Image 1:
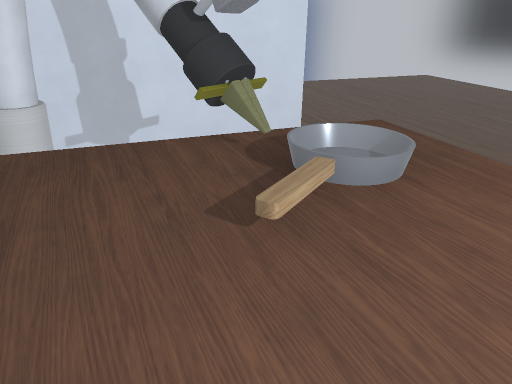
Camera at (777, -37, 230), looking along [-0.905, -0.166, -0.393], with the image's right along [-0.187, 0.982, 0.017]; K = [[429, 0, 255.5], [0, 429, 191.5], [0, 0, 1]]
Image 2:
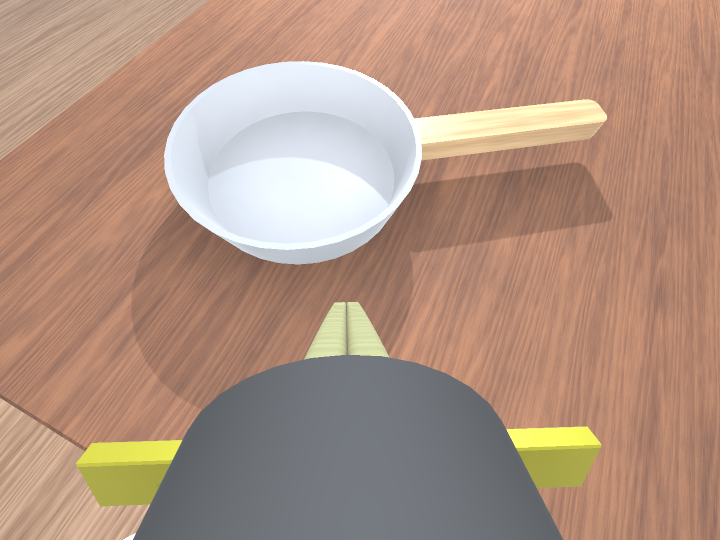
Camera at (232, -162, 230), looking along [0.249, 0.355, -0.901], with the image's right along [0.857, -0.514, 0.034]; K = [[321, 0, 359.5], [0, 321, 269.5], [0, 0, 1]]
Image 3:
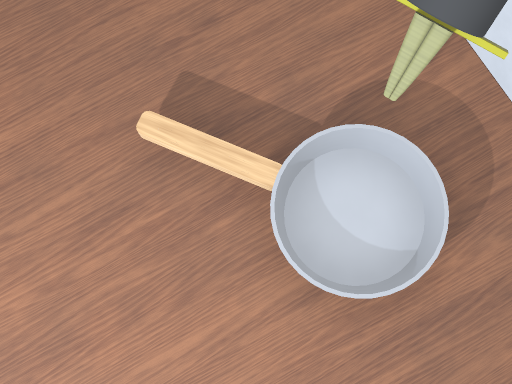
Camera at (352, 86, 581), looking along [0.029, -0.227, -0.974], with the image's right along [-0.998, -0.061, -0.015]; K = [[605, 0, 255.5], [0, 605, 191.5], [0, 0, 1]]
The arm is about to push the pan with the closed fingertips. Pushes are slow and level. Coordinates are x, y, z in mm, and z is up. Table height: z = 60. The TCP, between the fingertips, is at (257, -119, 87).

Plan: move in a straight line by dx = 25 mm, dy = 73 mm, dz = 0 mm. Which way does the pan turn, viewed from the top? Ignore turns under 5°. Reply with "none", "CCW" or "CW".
none

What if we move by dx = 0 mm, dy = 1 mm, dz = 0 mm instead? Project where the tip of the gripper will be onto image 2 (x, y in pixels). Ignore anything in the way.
(345, 303)
